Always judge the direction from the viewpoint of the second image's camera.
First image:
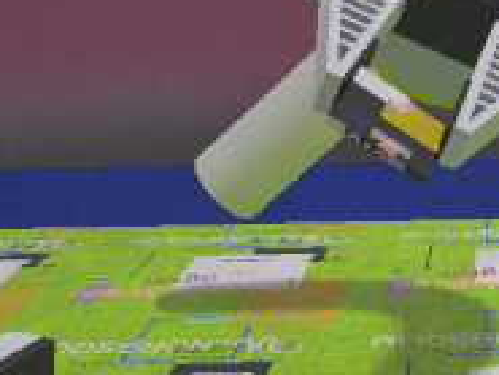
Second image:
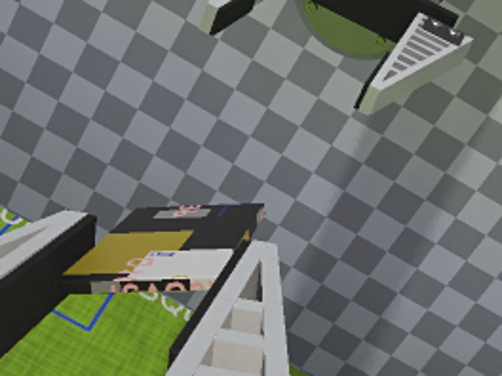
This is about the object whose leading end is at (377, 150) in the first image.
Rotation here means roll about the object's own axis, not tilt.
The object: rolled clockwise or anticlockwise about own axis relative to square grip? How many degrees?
anticlockwise, 11 deg
